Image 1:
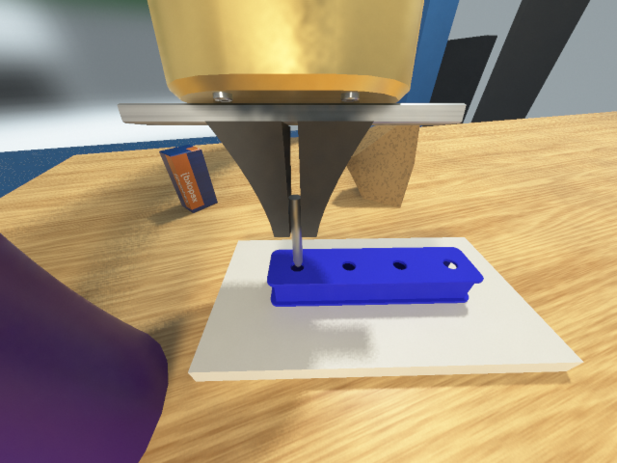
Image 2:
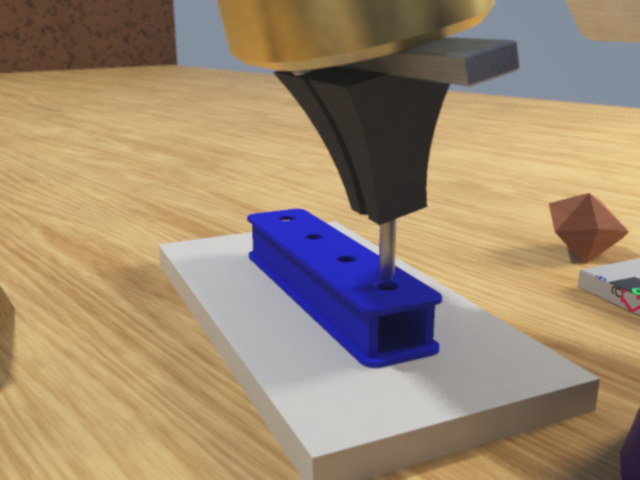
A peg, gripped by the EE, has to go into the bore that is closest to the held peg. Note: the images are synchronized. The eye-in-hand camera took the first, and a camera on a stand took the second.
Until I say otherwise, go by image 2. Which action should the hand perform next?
It's lined up and straight, so push it straight in.
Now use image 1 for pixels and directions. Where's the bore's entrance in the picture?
(297, 266)
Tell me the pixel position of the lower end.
(298, 264)
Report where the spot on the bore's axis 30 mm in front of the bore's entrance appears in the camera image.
(294, 218)
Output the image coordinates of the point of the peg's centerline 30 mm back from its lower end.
(295, 215)
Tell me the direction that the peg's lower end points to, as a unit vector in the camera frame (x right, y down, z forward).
[0.00, 0.79, 0.62]
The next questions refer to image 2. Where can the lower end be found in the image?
(386, 279)
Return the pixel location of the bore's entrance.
(386, 285)
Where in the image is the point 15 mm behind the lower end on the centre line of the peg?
(387, 231)
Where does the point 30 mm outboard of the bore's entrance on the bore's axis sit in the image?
(389, 189)
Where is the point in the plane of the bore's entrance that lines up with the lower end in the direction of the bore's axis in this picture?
(386, 285)
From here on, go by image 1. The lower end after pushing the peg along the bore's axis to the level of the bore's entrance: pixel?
(298, 266)
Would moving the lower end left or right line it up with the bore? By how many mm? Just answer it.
Left, 0.5 mm
